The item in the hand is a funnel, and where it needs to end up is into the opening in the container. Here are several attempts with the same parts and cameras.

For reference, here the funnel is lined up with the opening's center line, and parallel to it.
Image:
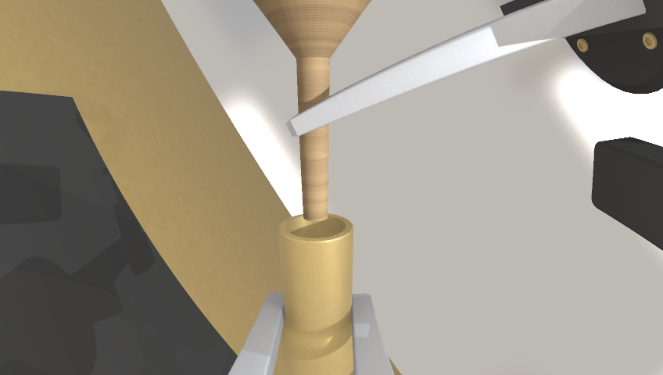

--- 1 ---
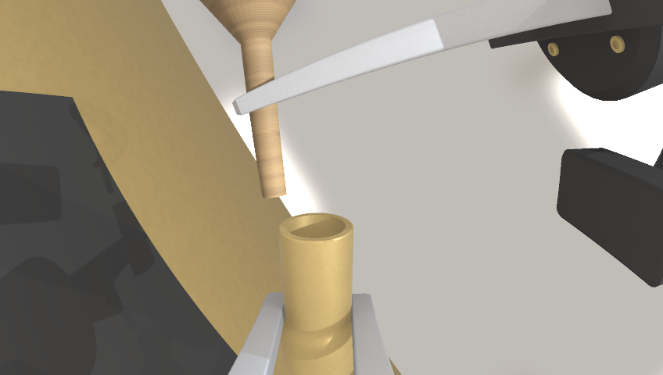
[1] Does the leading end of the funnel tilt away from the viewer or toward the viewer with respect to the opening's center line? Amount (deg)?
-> toward, 8 deg
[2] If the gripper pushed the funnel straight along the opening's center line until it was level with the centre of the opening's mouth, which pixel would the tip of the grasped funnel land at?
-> (276, 225)

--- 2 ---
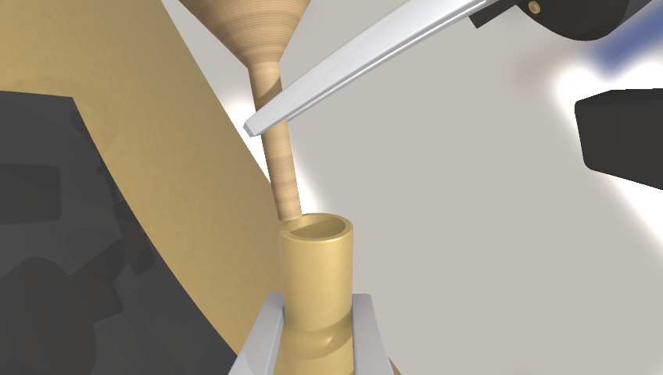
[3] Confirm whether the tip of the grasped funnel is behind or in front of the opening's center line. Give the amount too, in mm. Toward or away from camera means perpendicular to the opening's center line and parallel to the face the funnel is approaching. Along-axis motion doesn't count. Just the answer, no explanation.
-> behind, 1 mm
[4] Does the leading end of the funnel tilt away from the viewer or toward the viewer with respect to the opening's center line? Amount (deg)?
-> toward, 7 deg
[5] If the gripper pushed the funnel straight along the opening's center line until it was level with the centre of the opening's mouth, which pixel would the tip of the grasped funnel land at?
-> (290, 224)

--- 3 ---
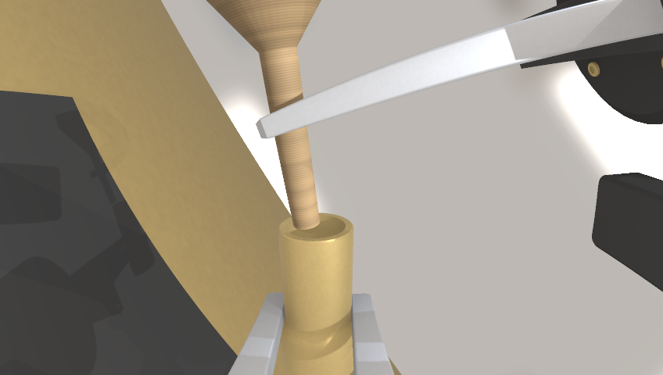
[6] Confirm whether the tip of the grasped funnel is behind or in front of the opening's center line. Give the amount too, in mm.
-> in front, 9 mm
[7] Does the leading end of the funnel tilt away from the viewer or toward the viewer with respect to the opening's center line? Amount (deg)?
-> away, 5 deg
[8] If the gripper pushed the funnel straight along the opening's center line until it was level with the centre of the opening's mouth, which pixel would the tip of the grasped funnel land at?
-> (307, 238)

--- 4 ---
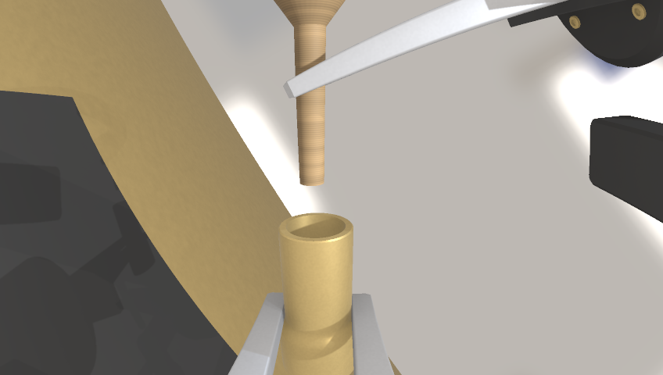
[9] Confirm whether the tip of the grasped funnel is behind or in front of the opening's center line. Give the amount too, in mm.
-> behind, 3 mm
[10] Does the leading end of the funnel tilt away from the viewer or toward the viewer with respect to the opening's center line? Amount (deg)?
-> 0 deg
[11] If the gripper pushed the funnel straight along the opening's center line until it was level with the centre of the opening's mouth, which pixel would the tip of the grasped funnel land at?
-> (312, 221)
